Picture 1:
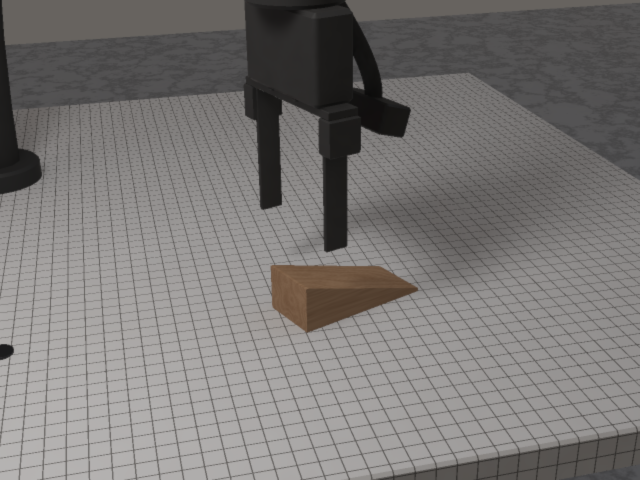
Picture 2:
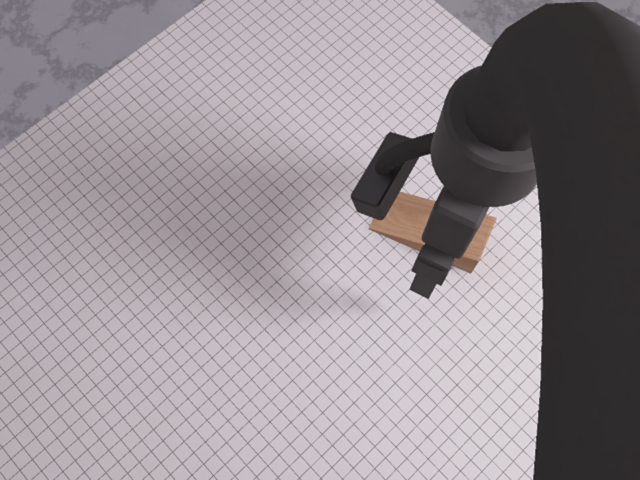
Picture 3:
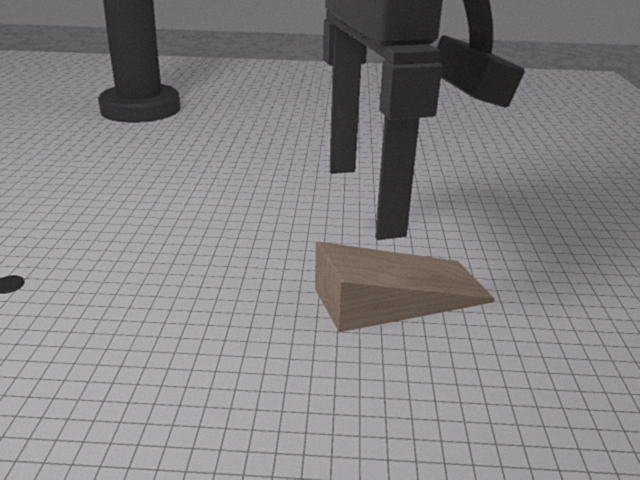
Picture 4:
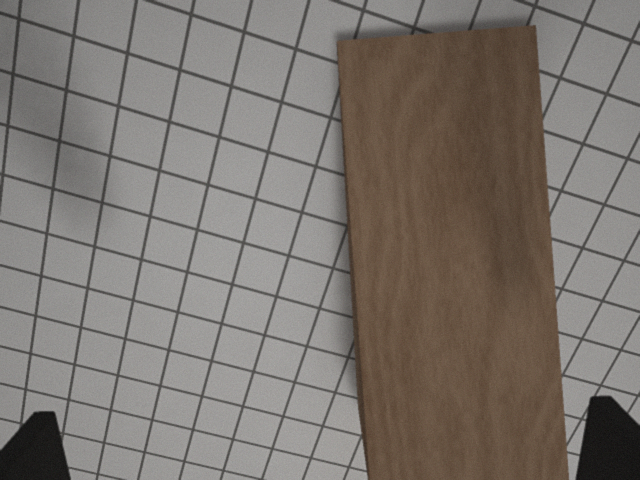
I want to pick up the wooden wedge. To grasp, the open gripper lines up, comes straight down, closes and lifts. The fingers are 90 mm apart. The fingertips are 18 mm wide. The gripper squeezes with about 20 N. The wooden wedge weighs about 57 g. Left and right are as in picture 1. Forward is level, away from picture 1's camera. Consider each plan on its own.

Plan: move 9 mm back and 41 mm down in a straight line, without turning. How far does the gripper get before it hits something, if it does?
About 26 mm

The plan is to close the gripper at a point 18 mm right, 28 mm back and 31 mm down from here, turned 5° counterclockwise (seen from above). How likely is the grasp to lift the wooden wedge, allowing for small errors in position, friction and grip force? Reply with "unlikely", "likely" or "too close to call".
likely

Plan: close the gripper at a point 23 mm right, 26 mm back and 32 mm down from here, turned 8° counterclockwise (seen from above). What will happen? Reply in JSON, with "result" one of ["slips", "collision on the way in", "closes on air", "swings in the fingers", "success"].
{"result": "success"}

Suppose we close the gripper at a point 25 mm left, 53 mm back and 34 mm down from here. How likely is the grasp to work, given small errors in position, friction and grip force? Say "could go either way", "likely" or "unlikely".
unlikely

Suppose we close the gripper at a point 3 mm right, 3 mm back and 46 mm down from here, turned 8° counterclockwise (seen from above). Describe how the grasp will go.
A finger hits the wooden wedge on the way in.

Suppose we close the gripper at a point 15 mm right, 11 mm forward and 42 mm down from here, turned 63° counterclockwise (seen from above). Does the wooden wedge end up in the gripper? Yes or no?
No

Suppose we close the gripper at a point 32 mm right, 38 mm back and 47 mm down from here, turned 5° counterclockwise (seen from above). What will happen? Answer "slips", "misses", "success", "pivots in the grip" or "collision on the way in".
success

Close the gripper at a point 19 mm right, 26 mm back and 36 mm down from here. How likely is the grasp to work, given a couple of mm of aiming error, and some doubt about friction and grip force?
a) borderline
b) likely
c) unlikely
b

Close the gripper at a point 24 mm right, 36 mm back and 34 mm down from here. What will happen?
It's held firmly, and lifts cleanly.

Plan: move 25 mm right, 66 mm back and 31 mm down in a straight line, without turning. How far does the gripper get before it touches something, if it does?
About 62 mm

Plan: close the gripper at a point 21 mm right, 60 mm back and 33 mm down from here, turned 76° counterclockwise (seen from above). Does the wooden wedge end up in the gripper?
No

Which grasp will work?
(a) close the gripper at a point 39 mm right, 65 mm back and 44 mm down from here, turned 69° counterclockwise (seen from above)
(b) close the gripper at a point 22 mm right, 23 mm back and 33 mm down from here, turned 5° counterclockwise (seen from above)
(b)
